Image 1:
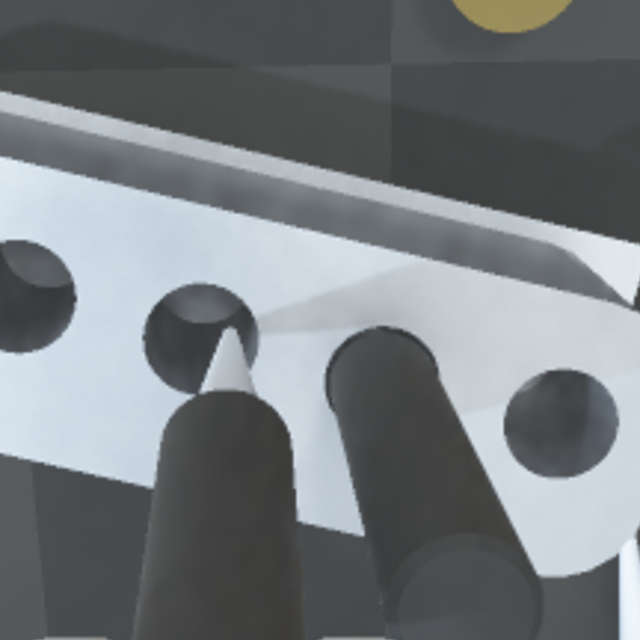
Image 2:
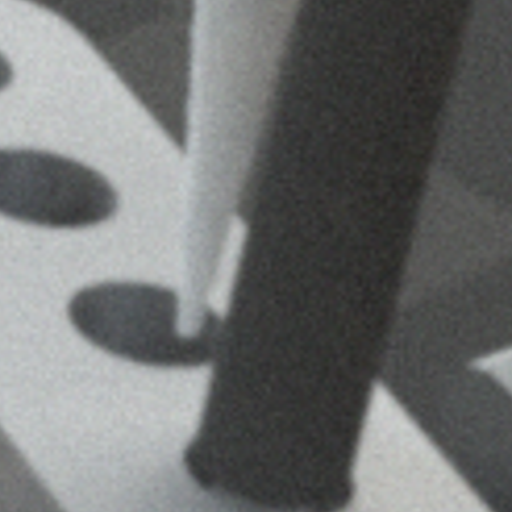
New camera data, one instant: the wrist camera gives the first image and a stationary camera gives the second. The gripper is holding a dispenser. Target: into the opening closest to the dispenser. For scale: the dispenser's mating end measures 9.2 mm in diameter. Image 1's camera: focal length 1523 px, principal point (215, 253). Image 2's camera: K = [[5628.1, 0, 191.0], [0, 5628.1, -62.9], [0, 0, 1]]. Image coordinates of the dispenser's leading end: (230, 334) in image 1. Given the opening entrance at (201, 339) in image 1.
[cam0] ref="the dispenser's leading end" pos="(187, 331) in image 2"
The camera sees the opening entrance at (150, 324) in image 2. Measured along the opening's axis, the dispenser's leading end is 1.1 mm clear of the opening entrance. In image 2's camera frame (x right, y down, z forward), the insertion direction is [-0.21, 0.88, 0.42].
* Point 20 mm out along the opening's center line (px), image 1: (199, 386)
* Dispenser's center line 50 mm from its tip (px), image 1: (224, 503)
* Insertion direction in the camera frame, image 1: [0.00, -0.21, 0.98]
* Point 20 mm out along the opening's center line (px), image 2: (198, 121)
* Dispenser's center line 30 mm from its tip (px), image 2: (241, 24)
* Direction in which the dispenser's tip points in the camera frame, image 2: [-0.15, 0.88, 0.44]
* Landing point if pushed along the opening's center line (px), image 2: (185, 343)
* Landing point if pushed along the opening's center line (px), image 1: (230, 332)
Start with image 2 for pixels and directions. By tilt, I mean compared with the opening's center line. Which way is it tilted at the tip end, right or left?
right
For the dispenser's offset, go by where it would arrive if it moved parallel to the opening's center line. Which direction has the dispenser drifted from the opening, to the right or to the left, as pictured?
It has drifted to the right.
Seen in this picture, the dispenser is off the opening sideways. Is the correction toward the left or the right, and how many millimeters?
Toward the left, 3.3 mm
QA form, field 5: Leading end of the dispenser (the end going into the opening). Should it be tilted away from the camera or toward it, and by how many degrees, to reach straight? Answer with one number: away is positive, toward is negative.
-2°
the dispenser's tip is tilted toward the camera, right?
no
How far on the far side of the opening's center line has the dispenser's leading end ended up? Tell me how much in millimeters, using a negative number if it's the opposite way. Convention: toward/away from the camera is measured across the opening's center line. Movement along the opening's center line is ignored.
-1.9
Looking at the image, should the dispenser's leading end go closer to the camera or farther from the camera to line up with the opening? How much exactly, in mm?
Farther, 1.9 mm
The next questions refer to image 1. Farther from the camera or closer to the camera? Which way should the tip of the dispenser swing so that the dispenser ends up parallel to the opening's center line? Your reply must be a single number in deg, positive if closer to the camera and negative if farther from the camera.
-3
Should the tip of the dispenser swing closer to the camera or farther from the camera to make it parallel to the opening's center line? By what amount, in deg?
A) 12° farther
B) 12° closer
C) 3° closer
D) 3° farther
D
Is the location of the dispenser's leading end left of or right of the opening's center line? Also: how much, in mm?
Right, 3.7 mm
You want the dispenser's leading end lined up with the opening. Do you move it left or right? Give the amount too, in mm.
Left, 3.7 mm
